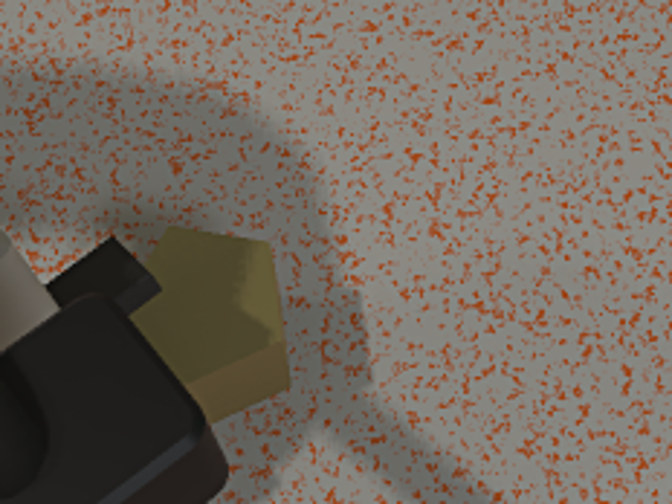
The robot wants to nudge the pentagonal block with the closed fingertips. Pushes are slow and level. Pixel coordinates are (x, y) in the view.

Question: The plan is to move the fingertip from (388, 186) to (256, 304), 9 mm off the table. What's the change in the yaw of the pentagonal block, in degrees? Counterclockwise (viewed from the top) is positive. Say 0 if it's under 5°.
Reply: 0
